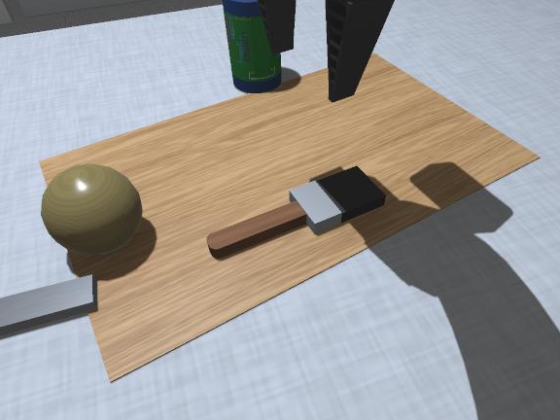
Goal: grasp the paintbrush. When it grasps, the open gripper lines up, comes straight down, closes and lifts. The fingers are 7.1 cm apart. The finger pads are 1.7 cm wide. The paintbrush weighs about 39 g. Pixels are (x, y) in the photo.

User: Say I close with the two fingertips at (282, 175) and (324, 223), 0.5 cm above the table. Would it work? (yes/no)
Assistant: no
